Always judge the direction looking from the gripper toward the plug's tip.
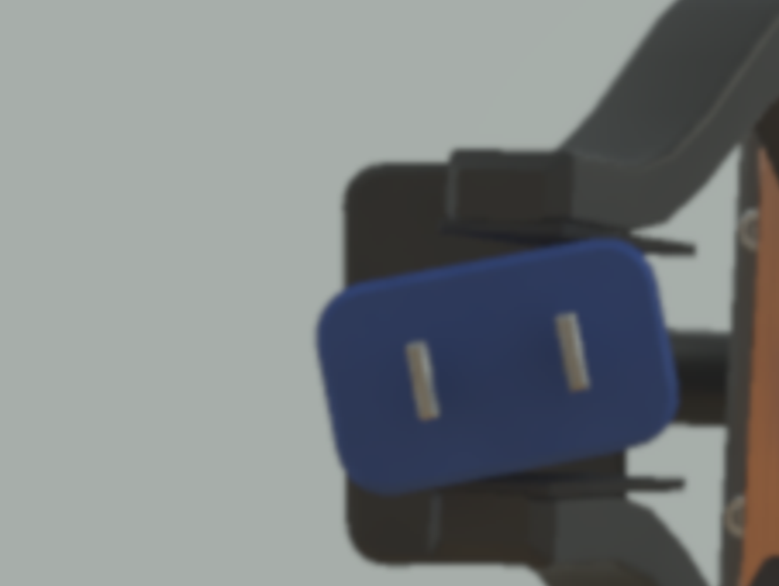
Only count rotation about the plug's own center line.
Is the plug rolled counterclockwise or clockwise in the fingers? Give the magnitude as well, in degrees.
Clockwise, 14°
